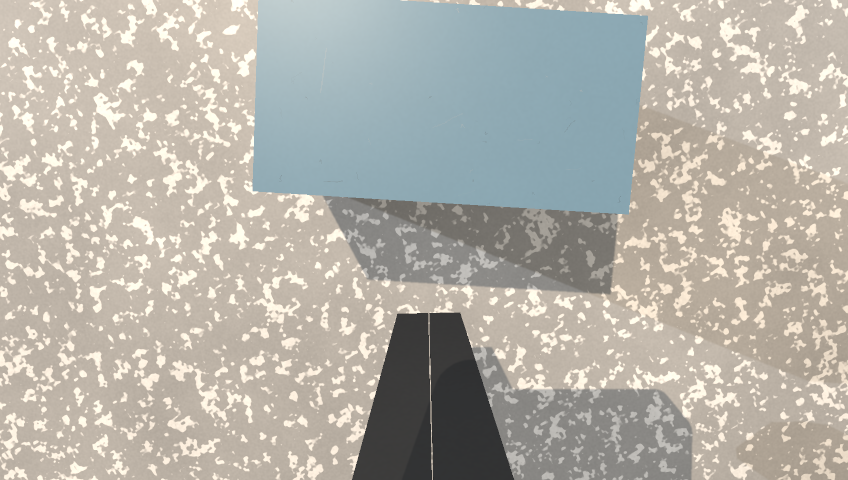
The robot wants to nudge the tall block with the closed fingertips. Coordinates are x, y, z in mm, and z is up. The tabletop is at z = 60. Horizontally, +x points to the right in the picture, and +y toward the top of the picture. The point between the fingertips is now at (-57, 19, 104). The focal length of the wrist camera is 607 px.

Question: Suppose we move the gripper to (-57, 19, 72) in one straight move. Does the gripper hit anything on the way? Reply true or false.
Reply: false

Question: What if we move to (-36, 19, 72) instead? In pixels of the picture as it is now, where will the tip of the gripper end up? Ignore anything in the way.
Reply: (511, 305)

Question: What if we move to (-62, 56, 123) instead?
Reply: (400, 150)

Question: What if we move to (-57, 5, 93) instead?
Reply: (428, 384)

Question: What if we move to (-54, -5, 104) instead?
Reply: (444, 448)

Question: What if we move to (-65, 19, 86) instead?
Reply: (394, 315)
